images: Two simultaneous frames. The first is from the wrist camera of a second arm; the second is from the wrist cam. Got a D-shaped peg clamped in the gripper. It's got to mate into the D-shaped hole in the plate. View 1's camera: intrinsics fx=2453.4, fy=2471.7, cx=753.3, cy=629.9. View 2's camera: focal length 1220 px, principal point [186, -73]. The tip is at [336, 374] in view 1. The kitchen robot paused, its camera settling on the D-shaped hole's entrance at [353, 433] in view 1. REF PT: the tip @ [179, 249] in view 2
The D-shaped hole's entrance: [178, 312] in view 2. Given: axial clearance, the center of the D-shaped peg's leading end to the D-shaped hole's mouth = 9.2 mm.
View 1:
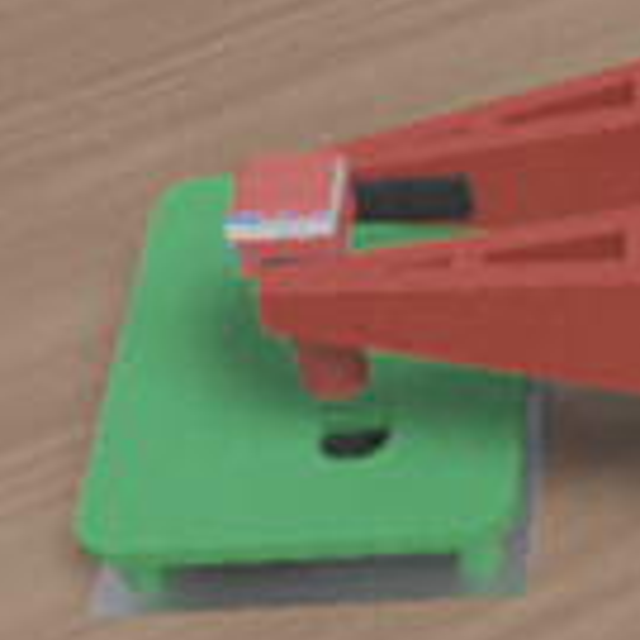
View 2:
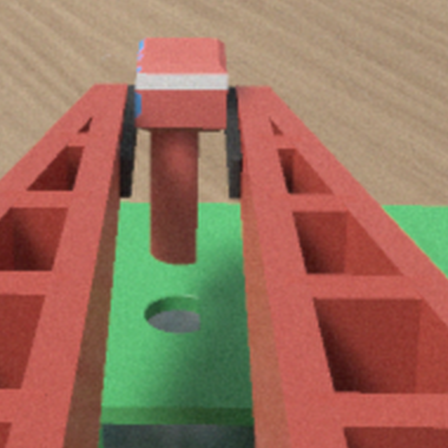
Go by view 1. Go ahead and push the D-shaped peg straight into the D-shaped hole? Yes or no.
Yes. It's lined up and straight, so slide it straight in.
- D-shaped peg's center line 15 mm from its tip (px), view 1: [307, 271]
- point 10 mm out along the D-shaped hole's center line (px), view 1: [335, 369]
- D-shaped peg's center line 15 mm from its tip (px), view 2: [180, 142]
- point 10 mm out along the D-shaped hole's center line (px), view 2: [179, 244]
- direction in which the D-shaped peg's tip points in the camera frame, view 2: [-0.01, 0.97, 0.25]
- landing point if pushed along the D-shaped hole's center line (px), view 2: [178, 312]
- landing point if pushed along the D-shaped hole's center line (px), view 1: [352, 433]
